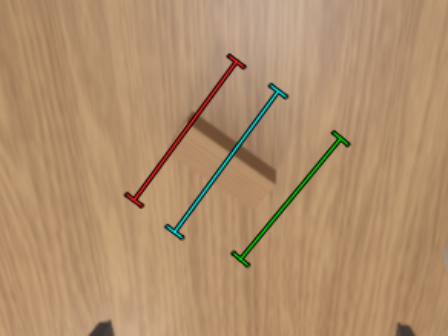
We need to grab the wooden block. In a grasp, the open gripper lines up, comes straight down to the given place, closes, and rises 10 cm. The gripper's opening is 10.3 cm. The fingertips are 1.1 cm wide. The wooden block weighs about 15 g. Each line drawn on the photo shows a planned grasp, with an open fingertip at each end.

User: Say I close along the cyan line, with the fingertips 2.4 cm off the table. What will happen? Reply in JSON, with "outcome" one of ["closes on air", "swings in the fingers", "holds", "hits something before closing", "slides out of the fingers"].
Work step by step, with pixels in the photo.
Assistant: Open fingertips: (174, 232) and (278, 91)
Way in: clear.
Between the pads: nothing. They close 0.5 cm short of it.
Answer: {"outcome": "closes on air"}
